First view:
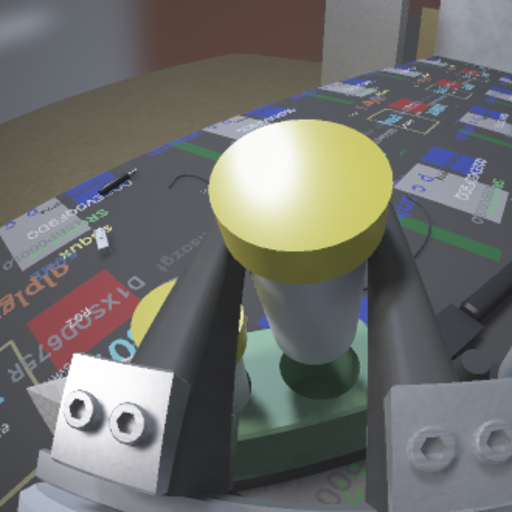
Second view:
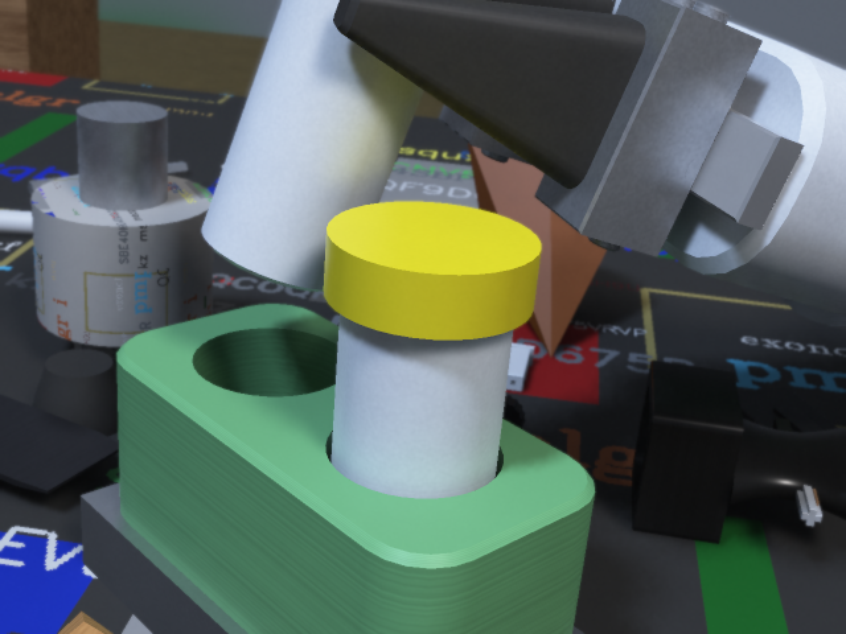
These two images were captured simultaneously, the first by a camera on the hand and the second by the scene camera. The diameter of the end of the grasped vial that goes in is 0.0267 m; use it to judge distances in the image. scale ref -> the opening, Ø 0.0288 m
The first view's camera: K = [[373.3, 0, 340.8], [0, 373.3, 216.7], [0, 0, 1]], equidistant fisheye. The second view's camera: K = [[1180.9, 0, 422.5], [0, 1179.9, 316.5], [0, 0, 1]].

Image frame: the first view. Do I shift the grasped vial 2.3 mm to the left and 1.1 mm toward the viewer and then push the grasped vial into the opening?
No. That move goes the wrong way. Swing the grasped vial's upper end 3° to the right and 18° away from the viewer, pivoting on its tip. Move the grasped vial 2.3 mm to the right and 1.1 mm toward the viewer. Then push it straight in.
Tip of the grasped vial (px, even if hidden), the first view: (314, 325)
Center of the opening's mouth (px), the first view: (320, 365)
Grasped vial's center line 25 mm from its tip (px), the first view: (310, 288)
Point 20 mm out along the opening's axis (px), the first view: (321, 330)
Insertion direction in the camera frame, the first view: [-0.07, 0.84, 0.54]
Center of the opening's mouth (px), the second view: (272, 360)
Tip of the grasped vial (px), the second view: (273, 259)
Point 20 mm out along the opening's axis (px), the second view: (275, 258)
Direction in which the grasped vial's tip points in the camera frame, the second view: [-0.37, 0.88, 0.30]
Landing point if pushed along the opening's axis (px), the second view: (270, 366)
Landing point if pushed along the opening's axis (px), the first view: (313, 362)
